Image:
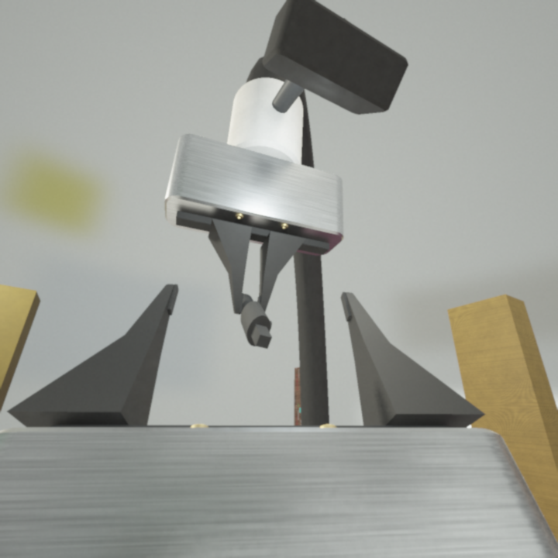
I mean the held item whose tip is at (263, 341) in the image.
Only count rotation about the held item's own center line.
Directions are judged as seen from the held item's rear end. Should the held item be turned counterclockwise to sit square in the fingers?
no

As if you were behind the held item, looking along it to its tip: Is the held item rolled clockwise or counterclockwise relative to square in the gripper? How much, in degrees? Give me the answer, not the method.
8° counterclockwise
